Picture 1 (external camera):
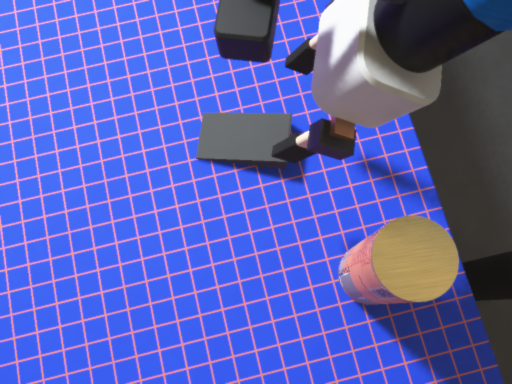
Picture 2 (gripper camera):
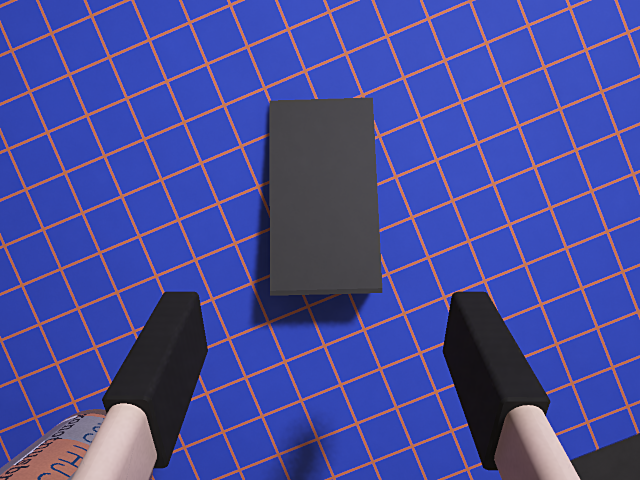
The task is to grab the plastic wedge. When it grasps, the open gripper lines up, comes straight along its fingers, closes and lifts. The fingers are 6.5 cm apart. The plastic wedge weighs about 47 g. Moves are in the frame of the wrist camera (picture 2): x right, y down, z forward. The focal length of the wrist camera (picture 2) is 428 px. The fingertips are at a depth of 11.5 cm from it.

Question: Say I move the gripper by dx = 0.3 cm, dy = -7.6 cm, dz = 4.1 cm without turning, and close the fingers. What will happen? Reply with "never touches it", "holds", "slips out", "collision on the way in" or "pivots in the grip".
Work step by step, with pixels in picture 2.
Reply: Open fingertips: [242, 92] and [420, 91]
Their height above the table: 4.0 cm
Way in: clear.
Between the pads: nothing. They close 3.7 cm short of it.
Answer: never touches it

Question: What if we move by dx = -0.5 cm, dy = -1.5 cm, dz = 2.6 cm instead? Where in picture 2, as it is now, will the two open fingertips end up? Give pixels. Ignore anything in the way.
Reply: [210, 262] and [407, 262]

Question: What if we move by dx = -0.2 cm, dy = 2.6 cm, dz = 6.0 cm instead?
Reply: [237, 359] and [397, 359]

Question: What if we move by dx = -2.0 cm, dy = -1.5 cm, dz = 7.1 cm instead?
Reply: [201, 257] and [351, 257]

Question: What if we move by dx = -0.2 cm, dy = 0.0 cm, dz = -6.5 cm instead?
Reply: [31, 431] and [593, 434]
